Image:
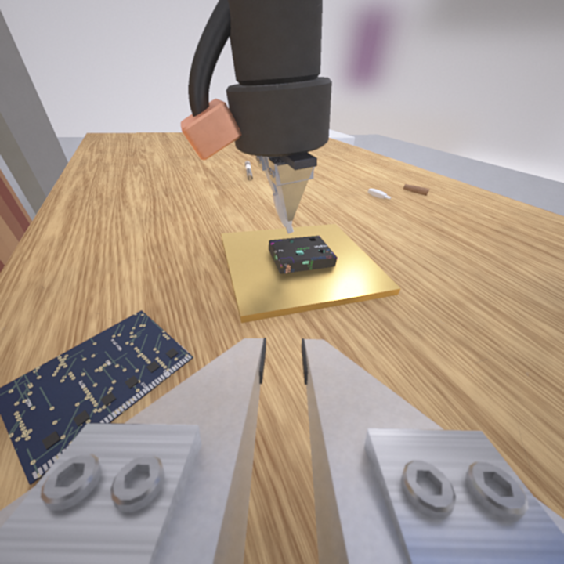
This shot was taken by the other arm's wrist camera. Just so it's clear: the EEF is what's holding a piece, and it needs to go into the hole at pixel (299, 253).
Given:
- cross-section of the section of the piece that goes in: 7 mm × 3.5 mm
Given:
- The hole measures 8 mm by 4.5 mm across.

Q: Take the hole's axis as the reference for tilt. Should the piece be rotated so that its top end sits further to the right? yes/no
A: yes

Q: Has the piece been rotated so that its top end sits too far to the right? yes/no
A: no

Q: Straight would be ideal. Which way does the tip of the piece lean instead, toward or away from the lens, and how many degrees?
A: Away from the lens, 7°

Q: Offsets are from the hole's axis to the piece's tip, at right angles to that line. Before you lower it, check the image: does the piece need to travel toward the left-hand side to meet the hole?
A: No

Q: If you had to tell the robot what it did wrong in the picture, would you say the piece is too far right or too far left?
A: I'd say it's too far left.

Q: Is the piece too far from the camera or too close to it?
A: Too far from the camera, by 24.6 mm.
